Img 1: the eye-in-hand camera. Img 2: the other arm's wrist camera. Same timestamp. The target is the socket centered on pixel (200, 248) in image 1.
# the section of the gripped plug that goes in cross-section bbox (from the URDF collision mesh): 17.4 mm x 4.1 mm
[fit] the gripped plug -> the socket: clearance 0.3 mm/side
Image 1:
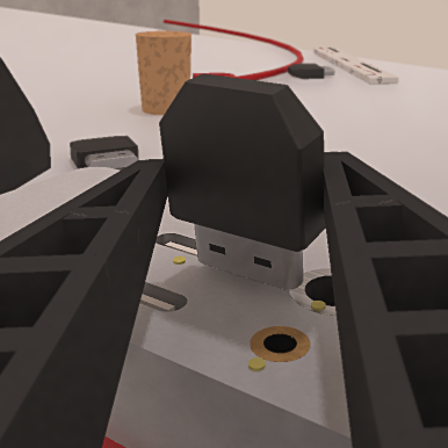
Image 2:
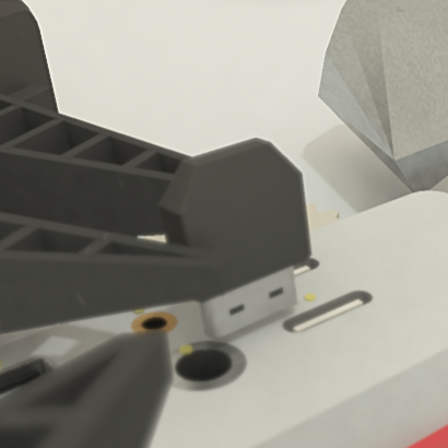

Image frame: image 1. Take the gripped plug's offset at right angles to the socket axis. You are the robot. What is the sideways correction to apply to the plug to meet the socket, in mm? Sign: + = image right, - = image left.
-7.4 mm
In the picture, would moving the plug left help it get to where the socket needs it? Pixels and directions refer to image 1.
Yes
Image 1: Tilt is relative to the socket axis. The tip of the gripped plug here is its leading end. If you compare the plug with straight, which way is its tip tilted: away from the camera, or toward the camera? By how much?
Away from the camera, 6 degrees
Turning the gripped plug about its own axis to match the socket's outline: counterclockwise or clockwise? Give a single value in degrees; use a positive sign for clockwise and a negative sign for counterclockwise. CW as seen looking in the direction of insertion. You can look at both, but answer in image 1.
1
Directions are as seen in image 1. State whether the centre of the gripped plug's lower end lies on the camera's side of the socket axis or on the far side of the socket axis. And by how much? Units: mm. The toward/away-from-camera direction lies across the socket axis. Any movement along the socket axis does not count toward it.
camera's side, 10.8 mm
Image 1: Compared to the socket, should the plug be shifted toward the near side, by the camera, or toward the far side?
Toward the far side, 10.8 mm.
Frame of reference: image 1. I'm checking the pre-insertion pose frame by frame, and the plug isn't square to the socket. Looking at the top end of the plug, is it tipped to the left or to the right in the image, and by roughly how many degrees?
To the left, about 4°
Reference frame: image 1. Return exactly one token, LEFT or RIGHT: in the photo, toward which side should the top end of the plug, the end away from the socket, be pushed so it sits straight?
RIGHT
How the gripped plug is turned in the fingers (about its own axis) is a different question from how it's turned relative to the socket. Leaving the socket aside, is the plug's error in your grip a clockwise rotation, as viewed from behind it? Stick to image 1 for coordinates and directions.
Yes
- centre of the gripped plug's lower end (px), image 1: [249, 269]
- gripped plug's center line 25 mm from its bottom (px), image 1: [237, 107]
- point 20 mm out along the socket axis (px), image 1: [198, 129]
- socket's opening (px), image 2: [328, 310]
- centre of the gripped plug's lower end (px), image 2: [252, 317]
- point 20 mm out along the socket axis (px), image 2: [326, 204]
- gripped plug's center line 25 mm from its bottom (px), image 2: [230, 172]
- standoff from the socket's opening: 1.7 mm
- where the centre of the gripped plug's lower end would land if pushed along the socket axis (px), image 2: [253, 326]
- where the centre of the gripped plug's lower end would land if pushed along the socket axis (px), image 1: [249, 280]
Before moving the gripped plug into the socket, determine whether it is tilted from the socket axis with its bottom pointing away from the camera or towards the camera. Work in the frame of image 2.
towards
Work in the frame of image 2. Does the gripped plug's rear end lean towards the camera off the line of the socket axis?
no
